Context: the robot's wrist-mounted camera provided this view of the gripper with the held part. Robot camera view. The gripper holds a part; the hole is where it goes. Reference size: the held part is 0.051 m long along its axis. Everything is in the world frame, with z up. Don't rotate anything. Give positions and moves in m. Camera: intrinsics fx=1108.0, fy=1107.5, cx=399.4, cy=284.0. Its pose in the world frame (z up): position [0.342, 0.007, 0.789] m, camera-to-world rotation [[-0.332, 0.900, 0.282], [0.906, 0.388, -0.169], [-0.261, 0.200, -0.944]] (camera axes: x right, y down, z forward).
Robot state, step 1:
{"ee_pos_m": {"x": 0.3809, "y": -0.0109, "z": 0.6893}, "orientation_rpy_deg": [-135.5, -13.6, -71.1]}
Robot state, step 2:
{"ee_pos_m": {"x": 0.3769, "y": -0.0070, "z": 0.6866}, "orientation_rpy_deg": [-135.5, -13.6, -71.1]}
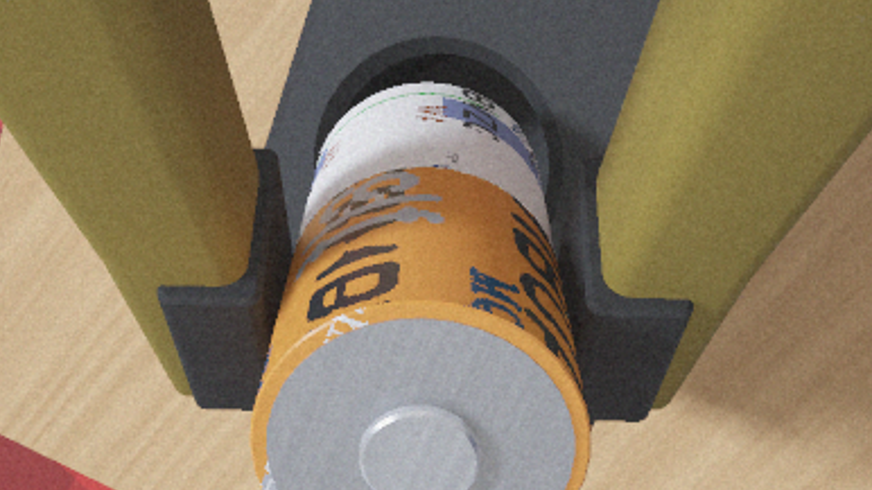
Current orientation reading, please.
[-135.5, -13.6, -71.1]
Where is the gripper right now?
{"x": 0.3769, "y": -0.0070, "z": 0.6866}
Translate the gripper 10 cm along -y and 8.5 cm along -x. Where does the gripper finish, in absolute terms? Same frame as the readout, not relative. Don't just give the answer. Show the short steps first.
Now at {"x": 0.3769, "y": -0.0070, "z": 0.6866}
Move by {"x": -0.0850, "y": -0.1000, "z": 0.0000}
x: 0.3769 - 0.0850 = 0.2919
y: -0.0070 - 0.1000 = -0.1070
z: 0.6866 + 0.0000 = 0.6866
Final answer: {"x": 0.2919, "y": -0.1070, "z": 0.6866}
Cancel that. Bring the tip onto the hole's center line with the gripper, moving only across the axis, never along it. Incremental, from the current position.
{"x": -0.0013, "y": -0.0015, "z": 0.0000}
